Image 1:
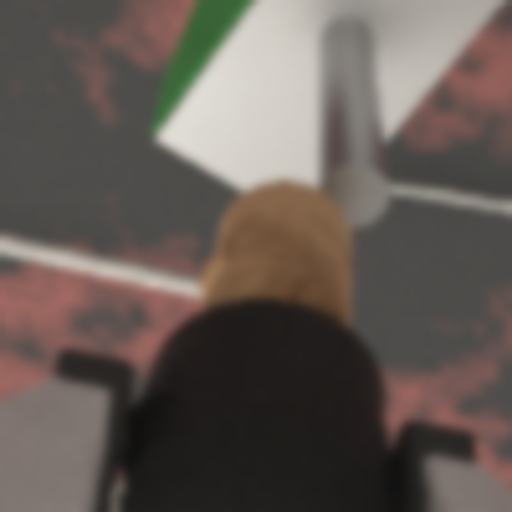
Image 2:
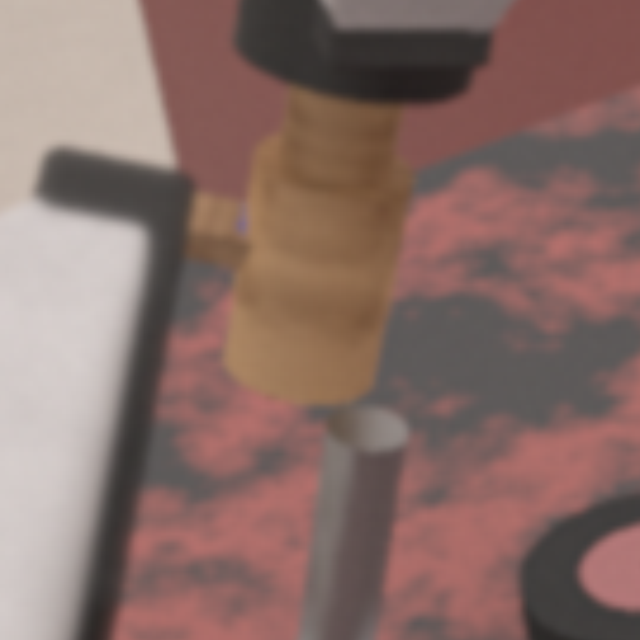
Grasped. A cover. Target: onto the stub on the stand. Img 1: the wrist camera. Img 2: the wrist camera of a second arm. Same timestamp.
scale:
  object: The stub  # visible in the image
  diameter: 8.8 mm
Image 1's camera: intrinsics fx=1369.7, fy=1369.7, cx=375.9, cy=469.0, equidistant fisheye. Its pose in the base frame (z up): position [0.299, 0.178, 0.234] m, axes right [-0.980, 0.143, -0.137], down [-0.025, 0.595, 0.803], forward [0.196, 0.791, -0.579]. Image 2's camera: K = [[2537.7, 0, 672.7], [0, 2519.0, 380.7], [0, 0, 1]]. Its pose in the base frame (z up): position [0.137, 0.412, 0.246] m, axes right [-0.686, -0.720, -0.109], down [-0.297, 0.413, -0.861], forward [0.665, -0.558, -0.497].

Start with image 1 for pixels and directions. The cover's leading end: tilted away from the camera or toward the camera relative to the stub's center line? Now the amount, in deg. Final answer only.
Away, 4 degrees

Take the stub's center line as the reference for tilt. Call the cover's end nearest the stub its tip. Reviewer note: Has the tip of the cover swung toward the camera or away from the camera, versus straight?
The tip has swung 4° away from the camera.

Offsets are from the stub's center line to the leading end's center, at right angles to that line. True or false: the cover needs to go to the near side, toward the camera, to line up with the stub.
True

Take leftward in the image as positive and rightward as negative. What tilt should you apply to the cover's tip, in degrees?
2°

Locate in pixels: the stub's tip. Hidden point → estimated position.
(353, 195)

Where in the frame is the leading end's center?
(285, 238)

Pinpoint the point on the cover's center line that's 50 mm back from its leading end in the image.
(256, 489)

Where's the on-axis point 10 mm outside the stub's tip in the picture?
(354, 238)

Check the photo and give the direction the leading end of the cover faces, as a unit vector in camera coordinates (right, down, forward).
[0.00, -0.60, 0.80]

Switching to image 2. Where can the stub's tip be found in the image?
(367, 428)

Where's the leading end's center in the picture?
(299, 370)

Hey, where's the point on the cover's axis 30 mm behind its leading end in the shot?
(344, 111)

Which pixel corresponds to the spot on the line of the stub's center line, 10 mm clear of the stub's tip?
(378, 347)

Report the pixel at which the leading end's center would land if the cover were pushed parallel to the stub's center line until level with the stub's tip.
(295, 395)

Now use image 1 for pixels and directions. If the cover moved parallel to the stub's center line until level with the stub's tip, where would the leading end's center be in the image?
(285, 225)

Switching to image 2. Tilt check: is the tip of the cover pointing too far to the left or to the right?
left

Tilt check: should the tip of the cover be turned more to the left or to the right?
right
